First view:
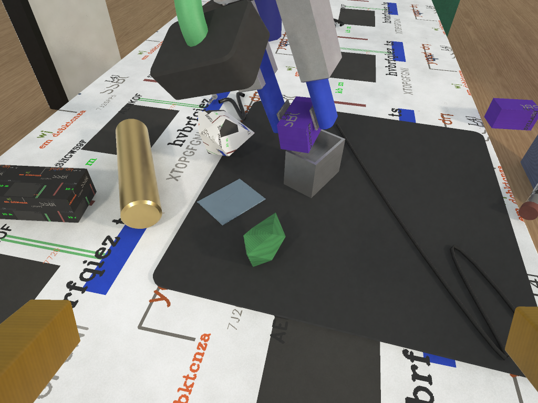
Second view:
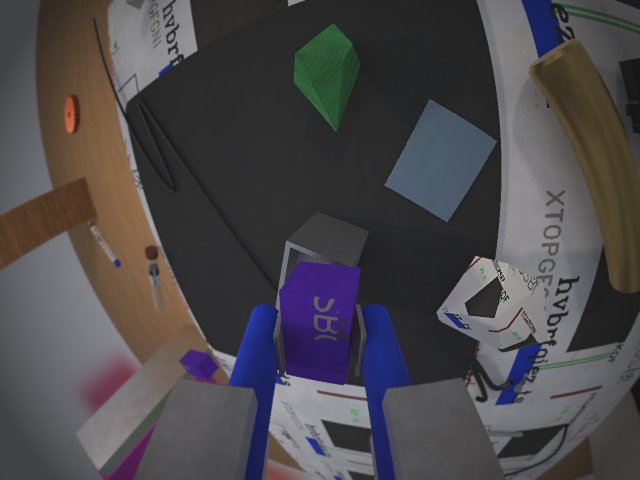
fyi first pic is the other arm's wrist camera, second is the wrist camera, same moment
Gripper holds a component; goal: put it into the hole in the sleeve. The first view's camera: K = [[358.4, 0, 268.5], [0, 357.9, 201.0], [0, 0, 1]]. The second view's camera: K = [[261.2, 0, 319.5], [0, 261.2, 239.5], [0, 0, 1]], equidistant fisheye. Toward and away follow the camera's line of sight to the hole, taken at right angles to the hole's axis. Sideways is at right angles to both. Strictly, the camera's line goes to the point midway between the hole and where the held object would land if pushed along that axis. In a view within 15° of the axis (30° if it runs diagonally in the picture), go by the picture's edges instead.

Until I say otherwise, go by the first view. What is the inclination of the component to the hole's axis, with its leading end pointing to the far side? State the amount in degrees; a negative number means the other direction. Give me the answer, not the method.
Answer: 4

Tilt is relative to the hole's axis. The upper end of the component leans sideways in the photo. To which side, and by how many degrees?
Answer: Left, 9°

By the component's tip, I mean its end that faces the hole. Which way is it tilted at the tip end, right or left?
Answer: right

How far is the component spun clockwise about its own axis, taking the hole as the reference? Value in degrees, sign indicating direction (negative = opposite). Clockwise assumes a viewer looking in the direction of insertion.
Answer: -14

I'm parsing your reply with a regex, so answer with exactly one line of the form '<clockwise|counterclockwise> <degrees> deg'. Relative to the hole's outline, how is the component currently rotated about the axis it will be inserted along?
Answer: counterclockwise 14 deg

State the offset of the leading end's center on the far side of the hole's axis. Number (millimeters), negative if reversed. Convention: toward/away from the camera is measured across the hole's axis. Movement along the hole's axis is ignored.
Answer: 3.1

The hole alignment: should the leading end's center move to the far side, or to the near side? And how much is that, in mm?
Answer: 3.1 mm to the near side
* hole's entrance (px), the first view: (316, 144)
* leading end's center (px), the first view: (303, 135)
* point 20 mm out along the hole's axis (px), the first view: (318, 125)
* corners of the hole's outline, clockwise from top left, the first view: (289, 150), (317, 129), (341, 139), (314, 162)
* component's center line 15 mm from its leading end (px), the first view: (301, 121)
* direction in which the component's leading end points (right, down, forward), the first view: [0.15, 0.68, 0.72]
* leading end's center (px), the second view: (328, 308)
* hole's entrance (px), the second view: (307, 294)
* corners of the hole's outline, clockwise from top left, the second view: (290, 247), (344, 269), (322, 333), (278, 313)
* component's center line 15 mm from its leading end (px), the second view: (320, 328)
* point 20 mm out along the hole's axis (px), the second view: (289, 321)
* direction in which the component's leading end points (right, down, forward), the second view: [0.23, -0.34, 0.91]
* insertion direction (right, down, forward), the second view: [0.36, -0.42, 0.83]
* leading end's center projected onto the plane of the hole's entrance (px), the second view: (332, 299)
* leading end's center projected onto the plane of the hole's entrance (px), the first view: (302, 141)

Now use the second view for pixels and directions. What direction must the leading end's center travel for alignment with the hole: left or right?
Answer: left
